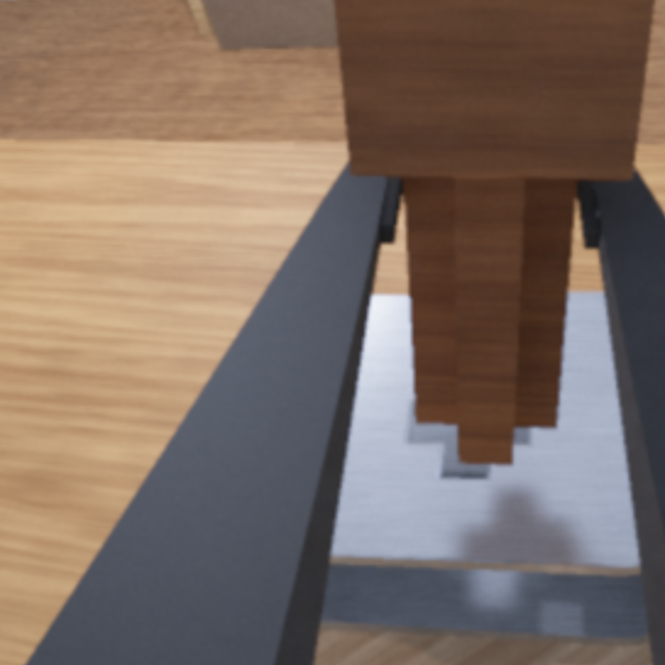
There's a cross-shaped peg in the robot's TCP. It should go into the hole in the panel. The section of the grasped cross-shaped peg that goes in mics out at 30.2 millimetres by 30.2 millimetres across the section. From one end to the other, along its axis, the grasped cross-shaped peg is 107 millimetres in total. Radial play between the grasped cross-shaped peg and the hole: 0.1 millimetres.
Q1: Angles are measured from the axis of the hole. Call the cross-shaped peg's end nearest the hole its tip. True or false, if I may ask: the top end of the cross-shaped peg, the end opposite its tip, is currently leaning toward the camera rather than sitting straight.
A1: False
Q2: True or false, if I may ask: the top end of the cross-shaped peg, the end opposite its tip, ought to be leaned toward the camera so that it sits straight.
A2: True
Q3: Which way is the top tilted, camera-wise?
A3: Away from the camera.
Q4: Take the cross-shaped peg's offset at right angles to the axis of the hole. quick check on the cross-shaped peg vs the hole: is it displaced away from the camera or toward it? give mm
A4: toward the camera, 17.8 mm
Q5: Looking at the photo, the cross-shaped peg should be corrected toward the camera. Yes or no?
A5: No
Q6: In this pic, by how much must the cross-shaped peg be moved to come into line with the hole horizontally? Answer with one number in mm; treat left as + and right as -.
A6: +4.9 mm
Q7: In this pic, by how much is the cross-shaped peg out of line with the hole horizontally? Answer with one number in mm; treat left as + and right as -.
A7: -4.9 mm
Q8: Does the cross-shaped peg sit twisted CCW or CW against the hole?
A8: It sits twisted 4° CCW.
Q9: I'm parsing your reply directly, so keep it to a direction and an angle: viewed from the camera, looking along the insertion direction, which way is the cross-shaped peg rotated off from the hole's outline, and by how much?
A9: counterclockwise 4°
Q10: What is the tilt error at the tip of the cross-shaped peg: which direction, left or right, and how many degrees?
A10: Left, 8°
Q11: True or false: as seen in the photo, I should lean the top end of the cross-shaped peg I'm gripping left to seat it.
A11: True
